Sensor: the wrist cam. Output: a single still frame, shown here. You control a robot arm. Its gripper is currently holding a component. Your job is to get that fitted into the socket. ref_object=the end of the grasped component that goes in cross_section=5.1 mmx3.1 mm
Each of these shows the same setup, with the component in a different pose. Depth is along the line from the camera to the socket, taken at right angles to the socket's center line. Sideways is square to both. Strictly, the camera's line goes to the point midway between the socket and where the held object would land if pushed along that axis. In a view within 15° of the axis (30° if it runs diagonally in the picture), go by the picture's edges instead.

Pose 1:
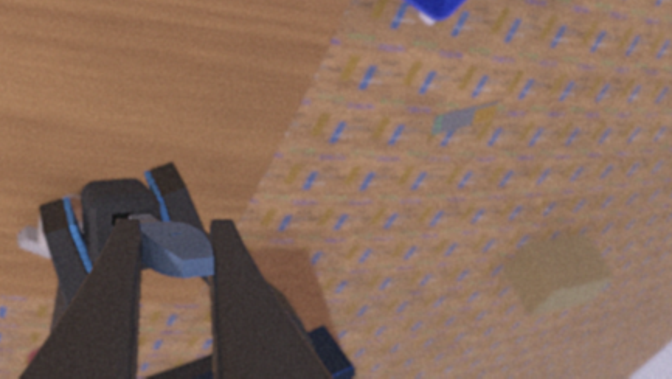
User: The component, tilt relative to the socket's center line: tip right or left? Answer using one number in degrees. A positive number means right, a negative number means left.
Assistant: -2
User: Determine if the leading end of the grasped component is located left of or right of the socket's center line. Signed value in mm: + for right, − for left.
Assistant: 4
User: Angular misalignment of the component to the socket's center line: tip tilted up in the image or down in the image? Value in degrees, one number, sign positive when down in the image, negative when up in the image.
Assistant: 5
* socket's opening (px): (123, 219)

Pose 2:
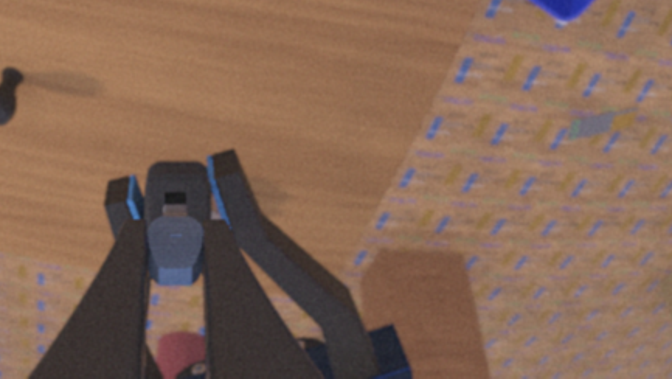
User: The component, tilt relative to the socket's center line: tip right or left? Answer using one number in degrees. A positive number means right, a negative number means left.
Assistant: 0
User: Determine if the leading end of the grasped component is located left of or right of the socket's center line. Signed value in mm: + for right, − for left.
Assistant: 0
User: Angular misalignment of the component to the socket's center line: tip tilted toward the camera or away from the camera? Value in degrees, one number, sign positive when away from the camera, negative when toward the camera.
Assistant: 0
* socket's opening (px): (175, 198)

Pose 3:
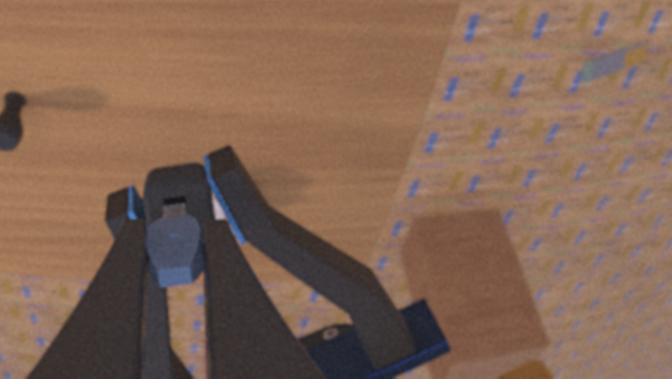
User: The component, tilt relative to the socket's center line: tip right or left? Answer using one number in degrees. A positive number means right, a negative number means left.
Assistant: 0
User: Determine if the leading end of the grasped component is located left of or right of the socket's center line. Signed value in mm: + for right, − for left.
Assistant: 0
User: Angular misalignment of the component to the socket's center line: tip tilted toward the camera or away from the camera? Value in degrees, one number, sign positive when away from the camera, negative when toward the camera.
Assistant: 0
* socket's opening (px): (175, 203)

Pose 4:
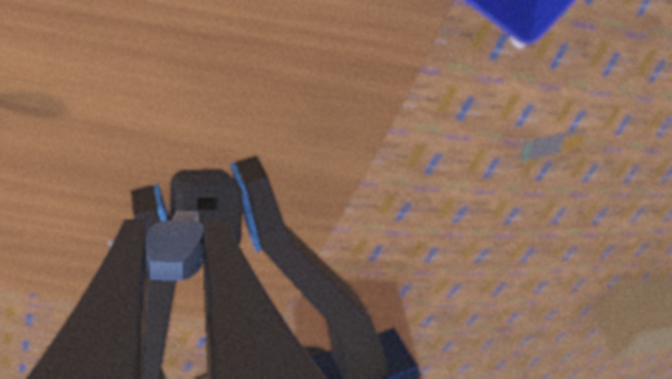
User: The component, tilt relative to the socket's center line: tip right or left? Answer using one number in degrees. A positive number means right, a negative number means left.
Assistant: 10
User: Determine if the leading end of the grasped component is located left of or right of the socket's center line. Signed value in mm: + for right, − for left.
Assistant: -6
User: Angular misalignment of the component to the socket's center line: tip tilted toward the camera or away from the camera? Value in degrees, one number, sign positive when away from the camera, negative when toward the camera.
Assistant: 7
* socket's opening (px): (207, 203)

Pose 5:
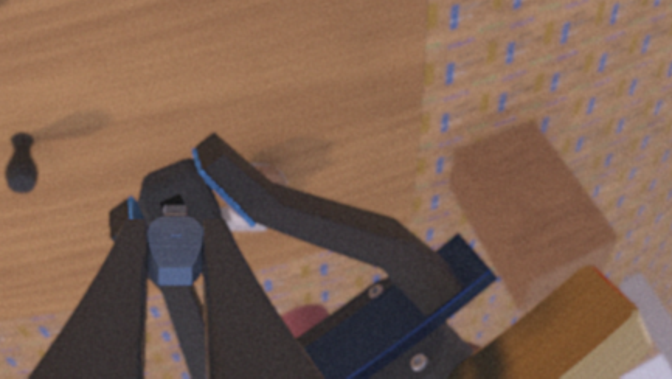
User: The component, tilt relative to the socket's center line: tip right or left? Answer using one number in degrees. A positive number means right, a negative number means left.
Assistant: 0
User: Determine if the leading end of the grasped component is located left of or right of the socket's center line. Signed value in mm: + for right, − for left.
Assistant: 1
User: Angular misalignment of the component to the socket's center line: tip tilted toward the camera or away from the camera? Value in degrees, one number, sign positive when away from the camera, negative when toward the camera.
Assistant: 0
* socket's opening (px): (172, 204)

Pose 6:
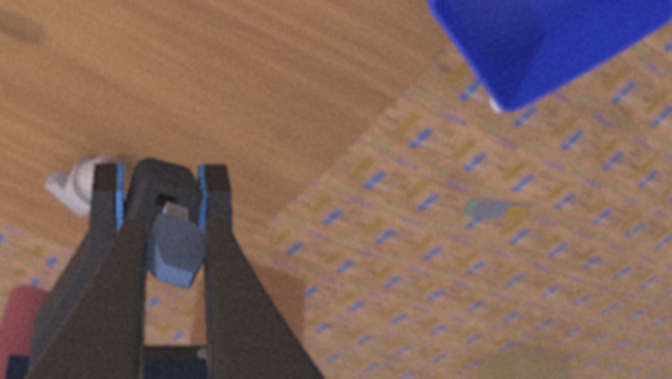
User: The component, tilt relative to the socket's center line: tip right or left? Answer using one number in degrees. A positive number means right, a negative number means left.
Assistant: 6
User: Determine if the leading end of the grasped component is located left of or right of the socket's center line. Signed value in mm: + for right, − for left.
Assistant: 1
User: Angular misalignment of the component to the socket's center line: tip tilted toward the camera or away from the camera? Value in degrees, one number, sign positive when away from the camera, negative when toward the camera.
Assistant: 6
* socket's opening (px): (166, 201)

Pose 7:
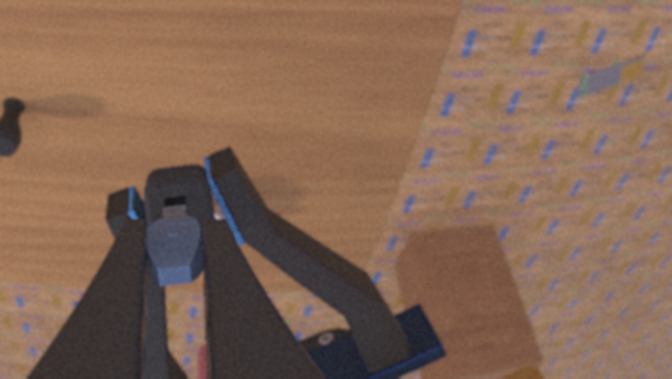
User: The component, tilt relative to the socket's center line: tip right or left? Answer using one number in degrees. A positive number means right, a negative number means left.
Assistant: 0
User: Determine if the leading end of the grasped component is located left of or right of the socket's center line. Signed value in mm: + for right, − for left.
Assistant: 0
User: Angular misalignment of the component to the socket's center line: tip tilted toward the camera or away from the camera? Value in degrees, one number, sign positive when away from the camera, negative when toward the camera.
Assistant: 0
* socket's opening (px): (175, 203)

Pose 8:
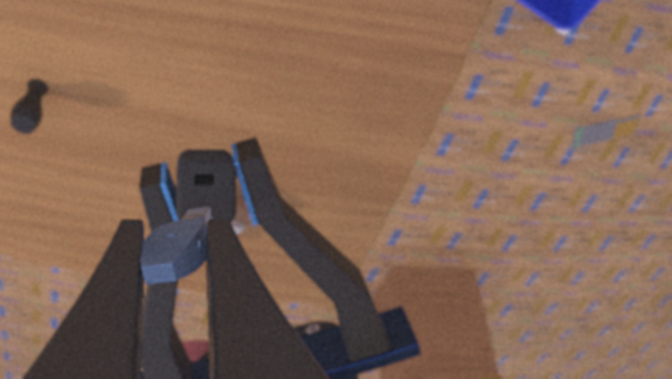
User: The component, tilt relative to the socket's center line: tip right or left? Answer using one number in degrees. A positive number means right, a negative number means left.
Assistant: 11
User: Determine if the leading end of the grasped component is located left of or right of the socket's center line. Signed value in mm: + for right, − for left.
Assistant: -2
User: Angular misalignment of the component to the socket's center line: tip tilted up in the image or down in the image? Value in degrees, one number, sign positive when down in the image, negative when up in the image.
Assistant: 0
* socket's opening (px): (204, 179)
